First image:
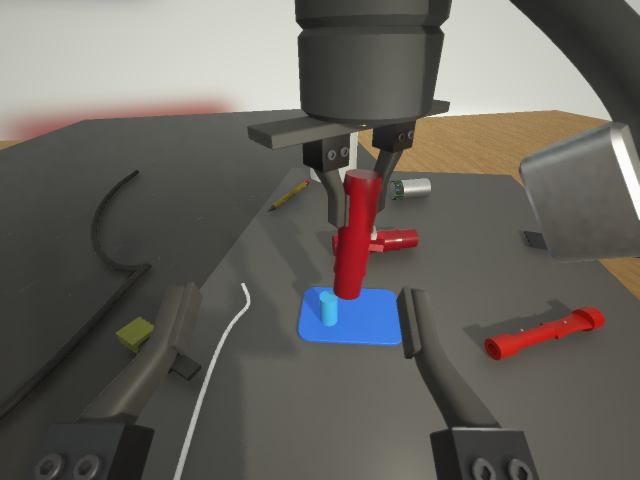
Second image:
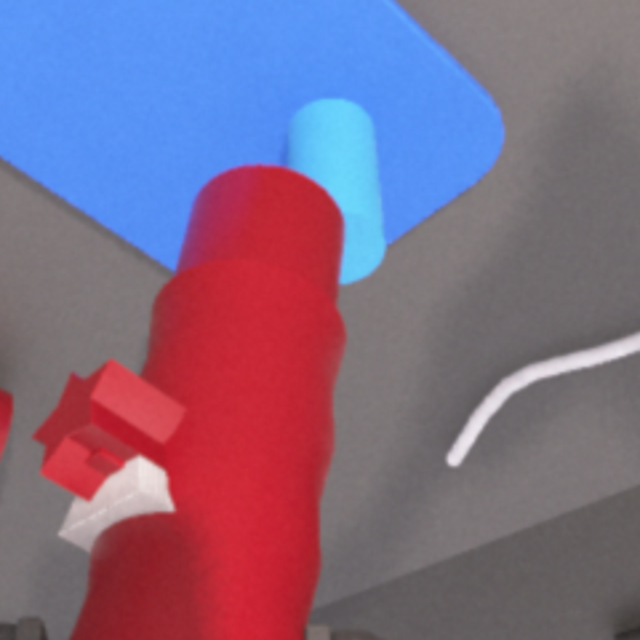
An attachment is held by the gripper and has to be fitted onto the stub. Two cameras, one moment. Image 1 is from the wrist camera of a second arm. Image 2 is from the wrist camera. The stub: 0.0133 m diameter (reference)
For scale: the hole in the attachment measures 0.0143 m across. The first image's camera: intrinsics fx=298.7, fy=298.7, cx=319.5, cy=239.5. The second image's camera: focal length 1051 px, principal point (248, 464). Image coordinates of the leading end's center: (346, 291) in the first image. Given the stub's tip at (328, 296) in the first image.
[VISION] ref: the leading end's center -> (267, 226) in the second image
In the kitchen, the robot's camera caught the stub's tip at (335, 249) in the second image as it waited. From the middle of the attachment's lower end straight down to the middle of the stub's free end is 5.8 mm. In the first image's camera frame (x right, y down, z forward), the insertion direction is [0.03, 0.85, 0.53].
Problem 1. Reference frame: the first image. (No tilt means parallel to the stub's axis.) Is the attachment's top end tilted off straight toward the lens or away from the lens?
Away from the lens, 5 degrees.

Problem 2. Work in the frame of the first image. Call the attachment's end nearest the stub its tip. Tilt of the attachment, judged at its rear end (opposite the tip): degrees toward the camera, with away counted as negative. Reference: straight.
-5°

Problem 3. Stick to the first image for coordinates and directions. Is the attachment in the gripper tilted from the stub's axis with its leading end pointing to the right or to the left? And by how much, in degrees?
6° left

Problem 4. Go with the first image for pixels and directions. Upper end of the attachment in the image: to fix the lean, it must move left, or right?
left
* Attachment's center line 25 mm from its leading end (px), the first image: (350, 261)
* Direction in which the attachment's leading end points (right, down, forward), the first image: [-0.07, 0.88, 0.47]
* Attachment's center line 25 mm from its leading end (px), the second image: (239, 378)
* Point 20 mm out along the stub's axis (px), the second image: (341, 361)
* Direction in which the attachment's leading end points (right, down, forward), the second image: [0.14, -0.81, 0.58]
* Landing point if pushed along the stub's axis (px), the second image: (267, 195)
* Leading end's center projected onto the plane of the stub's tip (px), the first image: (346, 297)

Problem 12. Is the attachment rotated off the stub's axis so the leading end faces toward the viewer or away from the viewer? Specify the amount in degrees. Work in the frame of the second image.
1° away

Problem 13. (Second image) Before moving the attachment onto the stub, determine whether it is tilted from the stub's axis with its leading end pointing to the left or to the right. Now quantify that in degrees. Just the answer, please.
7° right
